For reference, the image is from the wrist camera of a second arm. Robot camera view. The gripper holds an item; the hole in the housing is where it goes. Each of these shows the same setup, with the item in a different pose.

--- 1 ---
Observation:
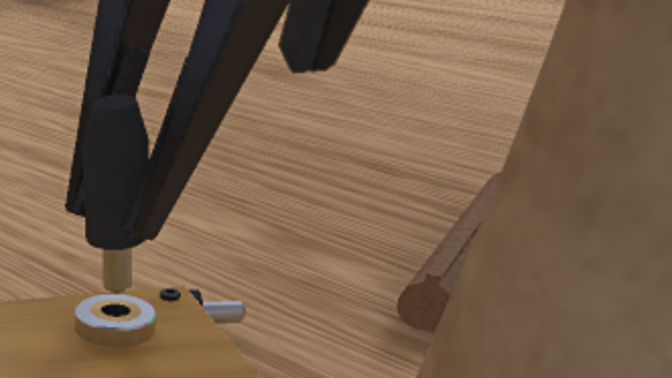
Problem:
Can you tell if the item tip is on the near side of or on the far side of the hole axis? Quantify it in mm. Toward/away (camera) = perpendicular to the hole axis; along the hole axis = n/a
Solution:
1.2 mm to the near side
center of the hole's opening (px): [115, 310]
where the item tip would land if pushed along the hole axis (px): [115, 313]

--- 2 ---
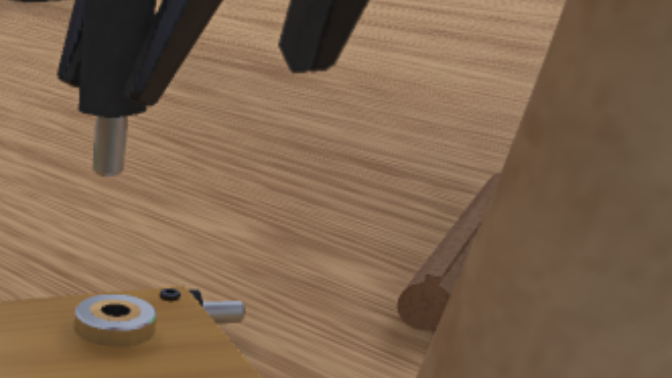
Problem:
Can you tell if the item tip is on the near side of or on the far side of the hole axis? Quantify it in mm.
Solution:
7.6 mm to the near side
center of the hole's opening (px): [115, 310]
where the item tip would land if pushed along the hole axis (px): [96, 326]

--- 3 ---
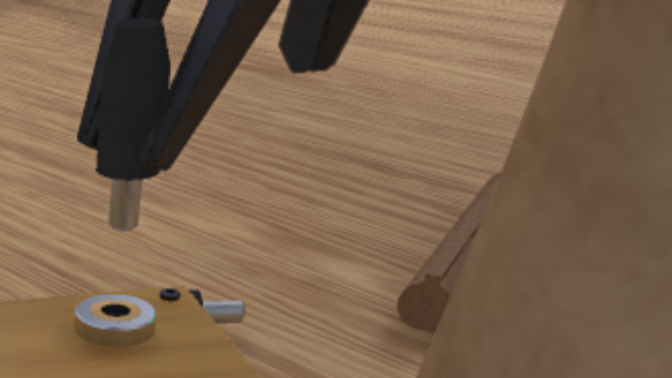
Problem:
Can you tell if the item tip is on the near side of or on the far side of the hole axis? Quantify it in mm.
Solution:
0.0 mm
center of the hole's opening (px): [115, 310]
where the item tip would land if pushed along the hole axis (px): [115, 310]

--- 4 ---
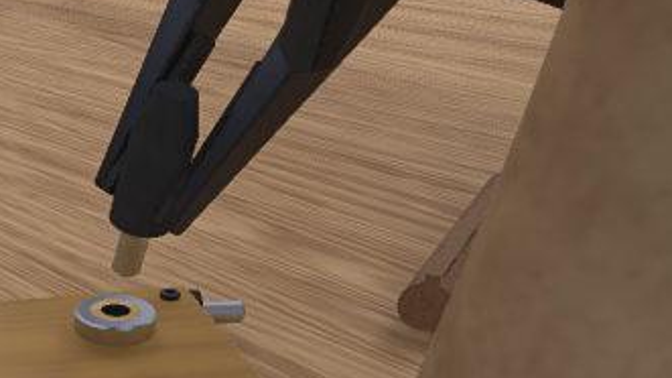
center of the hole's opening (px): [115, 310]
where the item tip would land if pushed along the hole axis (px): [121, 310]

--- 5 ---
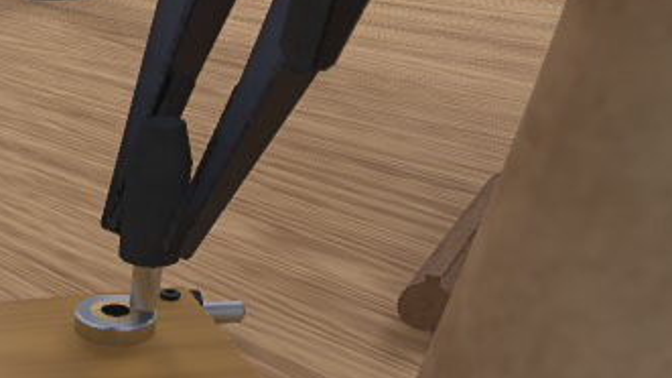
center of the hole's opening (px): [115, 310]
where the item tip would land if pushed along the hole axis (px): [142, 310]
